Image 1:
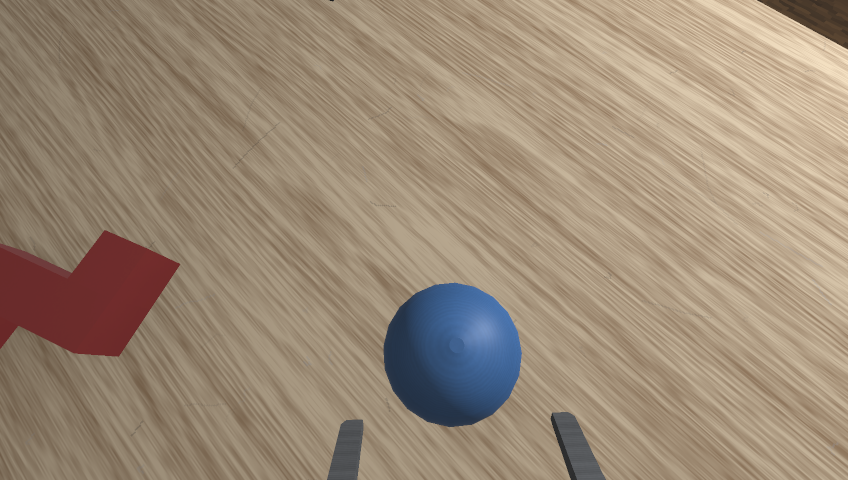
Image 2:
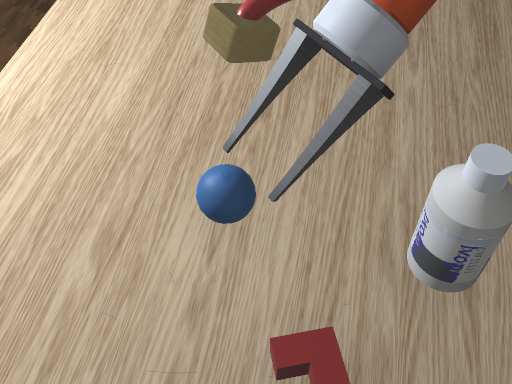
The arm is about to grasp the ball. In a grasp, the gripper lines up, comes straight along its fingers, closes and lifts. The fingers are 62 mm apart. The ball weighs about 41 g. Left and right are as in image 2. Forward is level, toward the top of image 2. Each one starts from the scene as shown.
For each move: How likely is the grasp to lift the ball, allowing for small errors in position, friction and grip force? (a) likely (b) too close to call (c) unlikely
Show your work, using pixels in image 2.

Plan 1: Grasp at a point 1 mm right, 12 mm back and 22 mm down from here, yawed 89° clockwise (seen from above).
Open fingertips: (219, 218) and (276, 184)
Their height above the table: 14 mm
Way in: a finger hits the ball at (223, 219).
Answer: c

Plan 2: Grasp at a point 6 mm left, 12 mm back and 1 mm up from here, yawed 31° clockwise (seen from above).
Open fingertips: (237, 157) and (241, 214)
Their height above the table: 36 mm
Way in: clear.
The fingers overlap it by 9 mm from their tips.
They meet a corner or a slope.
That's too steep for friction to hold.
Answer: c

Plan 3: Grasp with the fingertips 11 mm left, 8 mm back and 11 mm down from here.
Open fingertips: (215, 167) and (256, 212)
Their height above the table: 25 mm
Way in: clear.
The fingers overlap it by 18 mm from their tips.
Width at the pads: 47 mm
Once gripped, the pads press on it about 20° from head-on.
Weight: about 41 g
Center of mass: (226, 193)
The pads can hold that.
Answer: a

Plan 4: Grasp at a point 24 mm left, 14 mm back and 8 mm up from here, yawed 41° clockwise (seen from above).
Open fingertips: (212, 210) and (222, 153)
Their height above the table: 44 mm
Way in: clear.
The fingers overlap it by 12 mm from their tips.
They meet a corner or a slope.
That's too steep for friction to hold.
Answer: c

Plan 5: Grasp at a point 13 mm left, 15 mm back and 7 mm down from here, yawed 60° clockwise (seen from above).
Open fingertips: (215, 220) and (247, 168)
Their height above the table: 28 mm
Way in: clear.
The fingers overlap it by 19 mm from their tips.
Width at the pads: 48 mm
Once gripped, the pads press on it about 15° from head-on.
Weight: about 41 g
Center of mass: (226, 193)
The pads can hold that.
Answer: a

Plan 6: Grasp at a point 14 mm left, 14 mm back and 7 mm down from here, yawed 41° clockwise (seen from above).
Open fingertips: (225, 222) and (234, 165)
Their height above the table: 28 mm
Way in: clear.
The fingers overlap it by 21 mm from their tips.
Width at the pads: 48 mm
Once gripped, the pads press on it about 15° from head-on.
Weight: about 41 g
Center of mass: (226, 193)
The pads can hold that.
Answer: a

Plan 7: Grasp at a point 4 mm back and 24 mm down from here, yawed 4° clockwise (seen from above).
Open fingertips: (230, 173) and (266, 219)
Their height above the table: 12 mm
Way in: clear.
The fingers overlap it by 7 mm from their tips.
They meet a corner or a slope.
That's too steep for friction to hold.
Answer: c

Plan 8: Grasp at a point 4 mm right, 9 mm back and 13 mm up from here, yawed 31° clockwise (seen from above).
Open fingertips: (249, 145) and (254, 201)
Their height above the table: 49 mm
Way in: clear.
Between the pads: nothing. They close 7 mm short of it.
Answer: c
